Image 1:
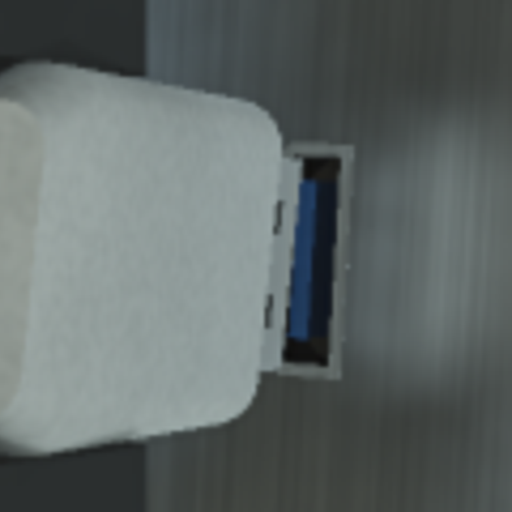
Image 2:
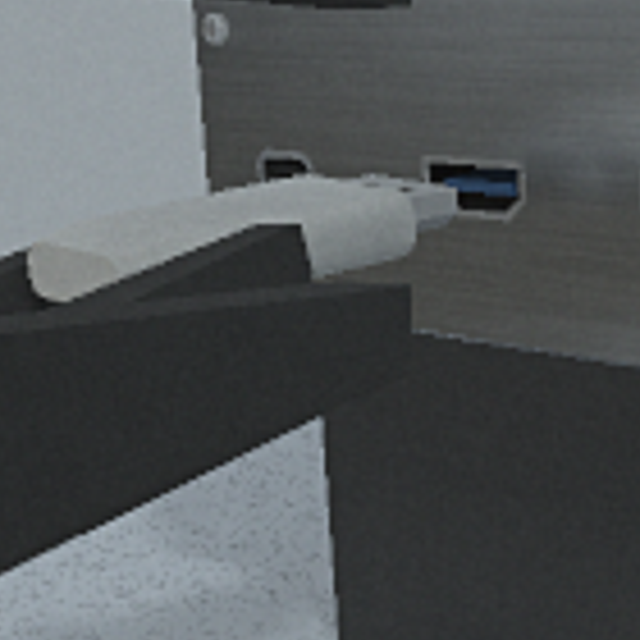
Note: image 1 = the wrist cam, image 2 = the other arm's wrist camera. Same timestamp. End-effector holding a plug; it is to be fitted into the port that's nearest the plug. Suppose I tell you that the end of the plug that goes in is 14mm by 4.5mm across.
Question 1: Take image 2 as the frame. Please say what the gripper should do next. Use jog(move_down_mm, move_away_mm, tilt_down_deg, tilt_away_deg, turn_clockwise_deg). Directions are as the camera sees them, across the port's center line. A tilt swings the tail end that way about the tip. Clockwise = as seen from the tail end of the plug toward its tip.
jog(0.0, 0.0, 0, -1, -2)
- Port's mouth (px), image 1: (299, 259)
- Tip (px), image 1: (260, 261)
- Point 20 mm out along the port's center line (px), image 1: (209, 264)
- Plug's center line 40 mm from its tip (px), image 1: (26, 259)
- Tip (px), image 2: (416, 200)
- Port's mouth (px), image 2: (474, 187)
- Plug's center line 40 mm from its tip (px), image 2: (122, 265)
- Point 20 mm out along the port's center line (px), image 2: (344, 216)
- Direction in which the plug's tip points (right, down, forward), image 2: [0.73, -0.15, 0.66]
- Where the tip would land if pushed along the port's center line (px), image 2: (474, 187)
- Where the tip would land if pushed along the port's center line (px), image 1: (299, 259)
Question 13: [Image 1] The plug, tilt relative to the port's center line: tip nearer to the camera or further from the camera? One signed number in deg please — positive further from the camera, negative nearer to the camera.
0
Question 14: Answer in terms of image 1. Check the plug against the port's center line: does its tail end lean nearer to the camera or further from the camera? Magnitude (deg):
0°
